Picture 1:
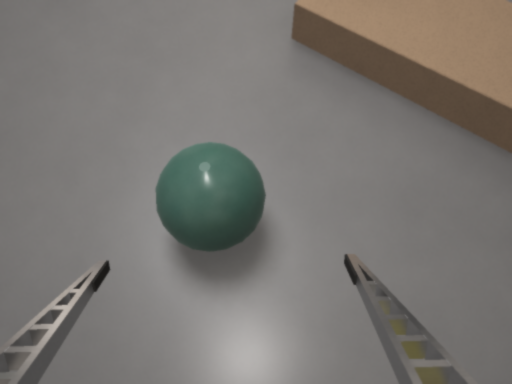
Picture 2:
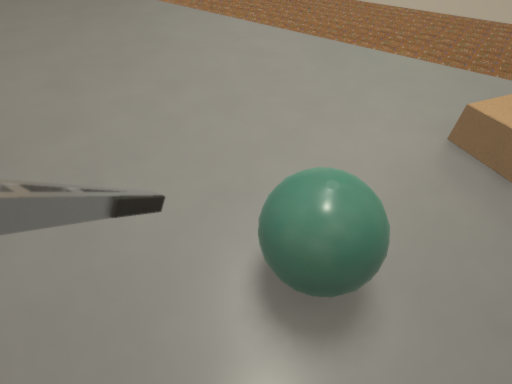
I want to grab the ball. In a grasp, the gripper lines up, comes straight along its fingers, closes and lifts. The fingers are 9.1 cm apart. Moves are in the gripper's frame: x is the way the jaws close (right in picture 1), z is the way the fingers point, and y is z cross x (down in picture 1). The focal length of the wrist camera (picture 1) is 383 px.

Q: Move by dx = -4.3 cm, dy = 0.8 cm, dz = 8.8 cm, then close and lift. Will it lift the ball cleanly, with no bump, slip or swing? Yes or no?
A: No
